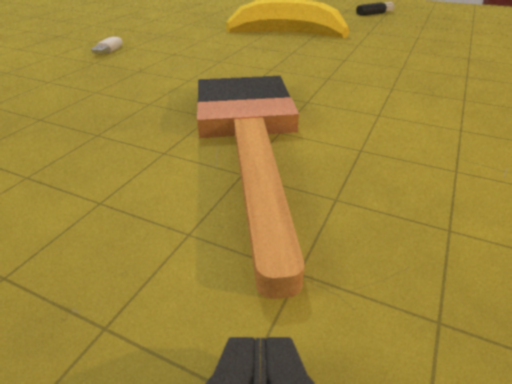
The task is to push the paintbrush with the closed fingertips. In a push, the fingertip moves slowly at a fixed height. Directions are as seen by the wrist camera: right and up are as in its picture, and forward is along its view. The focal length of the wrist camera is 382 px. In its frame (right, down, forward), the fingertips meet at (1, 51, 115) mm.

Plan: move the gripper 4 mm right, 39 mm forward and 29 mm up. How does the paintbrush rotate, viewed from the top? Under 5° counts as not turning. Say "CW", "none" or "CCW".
none
